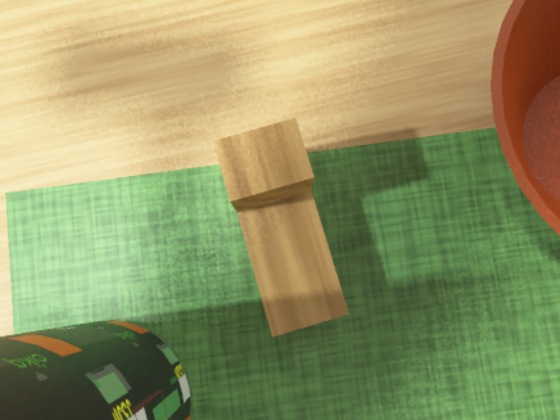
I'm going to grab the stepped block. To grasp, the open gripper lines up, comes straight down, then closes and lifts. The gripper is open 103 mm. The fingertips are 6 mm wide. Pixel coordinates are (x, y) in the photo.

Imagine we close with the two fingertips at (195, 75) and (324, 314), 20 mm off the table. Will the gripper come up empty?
No.
